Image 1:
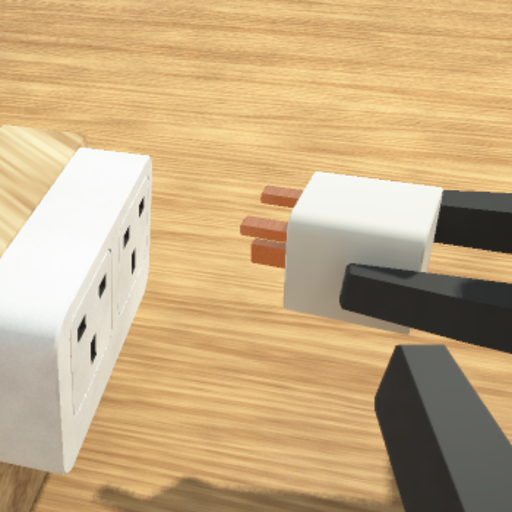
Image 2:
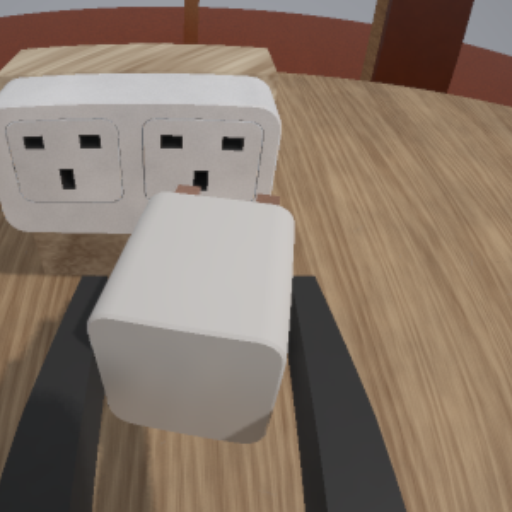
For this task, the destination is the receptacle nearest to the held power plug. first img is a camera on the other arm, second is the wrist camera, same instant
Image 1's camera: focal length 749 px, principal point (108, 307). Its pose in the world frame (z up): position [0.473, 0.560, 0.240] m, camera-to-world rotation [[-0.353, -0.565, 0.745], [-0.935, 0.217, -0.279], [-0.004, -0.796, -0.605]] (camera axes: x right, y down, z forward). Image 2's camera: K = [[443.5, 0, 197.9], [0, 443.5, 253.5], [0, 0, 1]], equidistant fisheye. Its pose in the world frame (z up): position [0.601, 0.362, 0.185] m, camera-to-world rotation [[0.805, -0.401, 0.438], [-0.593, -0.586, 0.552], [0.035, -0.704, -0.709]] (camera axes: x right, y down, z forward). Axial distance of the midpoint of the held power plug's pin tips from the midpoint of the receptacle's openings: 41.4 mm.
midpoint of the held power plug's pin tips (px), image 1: (252, 232)
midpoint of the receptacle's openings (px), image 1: (133, 244)
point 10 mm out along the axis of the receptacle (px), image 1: (160, 248)
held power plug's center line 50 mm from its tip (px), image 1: (401, 257)
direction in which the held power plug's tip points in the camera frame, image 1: [-0.89, -0.21, 0.41]
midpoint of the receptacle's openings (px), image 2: (201, 164)
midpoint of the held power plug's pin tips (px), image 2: (227, 222)
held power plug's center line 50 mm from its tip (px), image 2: (191, 361)
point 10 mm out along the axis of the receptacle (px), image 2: (201, 180)
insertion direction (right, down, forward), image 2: [0.00, -0.71, 0.70]
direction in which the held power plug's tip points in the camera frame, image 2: [0.20, -0.63, 0.75]
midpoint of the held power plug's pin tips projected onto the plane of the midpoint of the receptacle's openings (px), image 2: (221, 147)
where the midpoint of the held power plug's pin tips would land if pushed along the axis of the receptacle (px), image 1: (138, 216)
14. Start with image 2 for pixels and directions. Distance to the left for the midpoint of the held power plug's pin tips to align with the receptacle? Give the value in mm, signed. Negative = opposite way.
7.6
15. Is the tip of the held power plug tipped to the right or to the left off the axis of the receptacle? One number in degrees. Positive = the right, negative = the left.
11
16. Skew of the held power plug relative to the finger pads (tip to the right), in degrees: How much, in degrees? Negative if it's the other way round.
11
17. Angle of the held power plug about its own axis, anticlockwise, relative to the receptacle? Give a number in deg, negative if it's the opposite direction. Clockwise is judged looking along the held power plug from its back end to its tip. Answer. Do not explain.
2
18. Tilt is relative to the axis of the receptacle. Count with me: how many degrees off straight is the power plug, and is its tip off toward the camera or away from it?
6 degrees, away from the camera.
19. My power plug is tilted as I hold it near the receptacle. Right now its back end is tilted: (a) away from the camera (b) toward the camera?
b
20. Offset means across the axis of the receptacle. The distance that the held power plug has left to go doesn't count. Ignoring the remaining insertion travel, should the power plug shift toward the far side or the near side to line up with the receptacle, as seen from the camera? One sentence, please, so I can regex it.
It should shift toward the far side.
